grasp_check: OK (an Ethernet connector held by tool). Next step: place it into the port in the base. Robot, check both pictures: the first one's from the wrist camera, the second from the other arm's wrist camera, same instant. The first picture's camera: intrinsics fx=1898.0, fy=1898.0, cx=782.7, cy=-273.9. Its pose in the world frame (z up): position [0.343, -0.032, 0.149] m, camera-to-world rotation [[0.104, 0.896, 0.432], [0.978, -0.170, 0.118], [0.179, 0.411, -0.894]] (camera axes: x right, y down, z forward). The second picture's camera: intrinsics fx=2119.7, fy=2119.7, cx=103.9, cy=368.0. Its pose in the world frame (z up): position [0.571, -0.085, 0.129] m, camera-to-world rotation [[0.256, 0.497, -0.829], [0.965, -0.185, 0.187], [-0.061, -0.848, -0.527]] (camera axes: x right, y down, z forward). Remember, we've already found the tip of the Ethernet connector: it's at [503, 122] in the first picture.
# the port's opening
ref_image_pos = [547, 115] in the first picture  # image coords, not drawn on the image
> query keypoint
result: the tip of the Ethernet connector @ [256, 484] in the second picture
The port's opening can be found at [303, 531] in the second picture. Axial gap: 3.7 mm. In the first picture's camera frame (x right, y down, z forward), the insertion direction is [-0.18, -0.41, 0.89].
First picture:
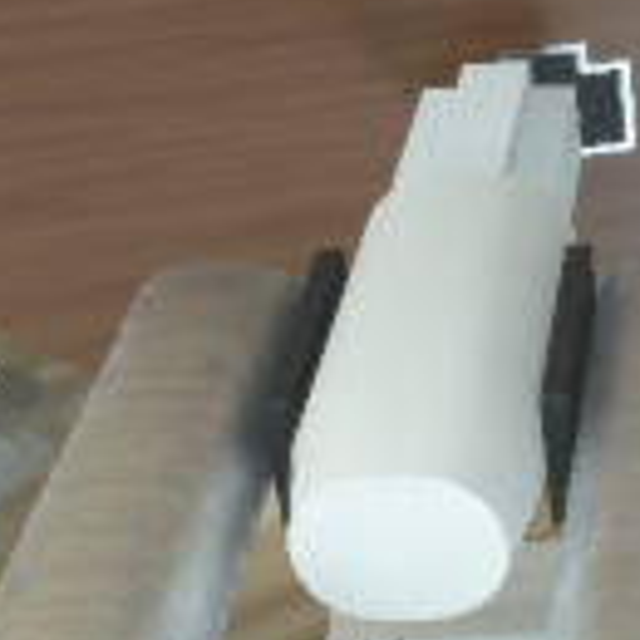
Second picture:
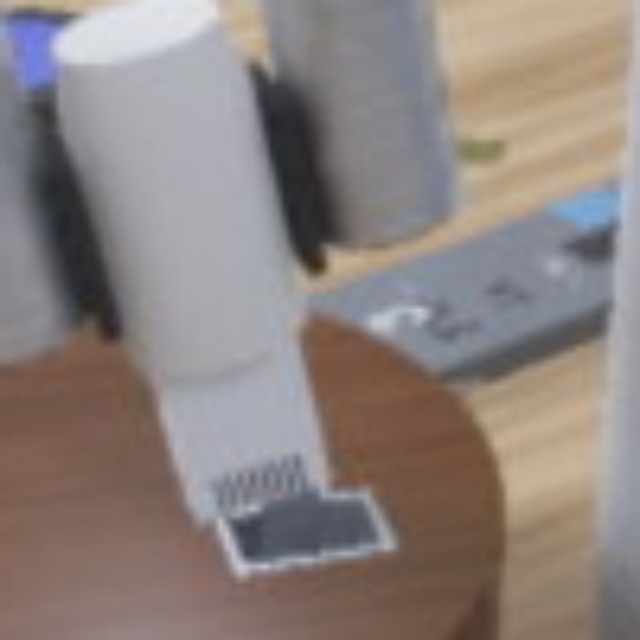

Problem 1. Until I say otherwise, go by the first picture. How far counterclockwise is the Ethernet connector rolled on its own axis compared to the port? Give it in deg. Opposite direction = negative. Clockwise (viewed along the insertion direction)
1

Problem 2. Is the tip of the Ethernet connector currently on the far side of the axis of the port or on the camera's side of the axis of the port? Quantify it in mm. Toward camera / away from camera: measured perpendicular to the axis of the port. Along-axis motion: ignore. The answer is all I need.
Camera's side, 2.6 mm

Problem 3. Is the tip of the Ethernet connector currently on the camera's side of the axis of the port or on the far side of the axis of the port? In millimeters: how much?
Camera's side, 2.6 mm

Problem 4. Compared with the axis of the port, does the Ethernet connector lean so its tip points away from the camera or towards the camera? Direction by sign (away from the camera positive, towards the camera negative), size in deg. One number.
3

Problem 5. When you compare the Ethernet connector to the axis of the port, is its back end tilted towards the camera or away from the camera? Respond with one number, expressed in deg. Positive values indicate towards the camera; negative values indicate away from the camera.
3

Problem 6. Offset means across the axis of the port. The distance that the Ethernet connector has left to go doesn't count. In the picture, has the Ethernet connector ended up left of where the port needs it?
Yes

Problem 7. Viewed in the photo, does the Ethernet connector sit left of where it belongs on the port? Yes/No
Yes

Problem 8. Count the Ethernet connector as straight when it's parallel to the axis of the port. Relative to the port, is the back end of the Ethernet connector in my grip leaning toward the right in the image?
No
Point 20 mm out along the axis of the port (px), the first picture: [566, 284]
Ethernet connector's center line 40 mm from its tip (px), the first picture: [405, 519]
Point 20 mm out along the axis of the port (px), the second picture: [301, 327]
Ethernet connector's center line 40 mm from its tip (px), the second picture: [142, 54]
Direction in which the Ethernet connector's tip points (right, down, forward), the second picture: [0.25, 0.83, 0.50]
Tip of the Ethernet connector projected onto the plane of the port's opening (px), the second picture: [257, 519]
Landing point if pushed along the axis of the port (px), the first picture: [501, 94]

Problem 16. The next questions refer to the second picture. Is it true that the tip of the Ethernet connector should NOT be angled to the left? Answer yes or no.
no

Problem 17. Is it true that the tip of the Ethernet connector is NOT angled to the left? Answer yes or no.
yes

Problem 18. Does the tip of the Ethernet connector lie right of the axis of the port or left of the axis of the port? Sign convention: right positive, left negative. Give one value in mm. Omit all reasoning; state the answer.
-3.9
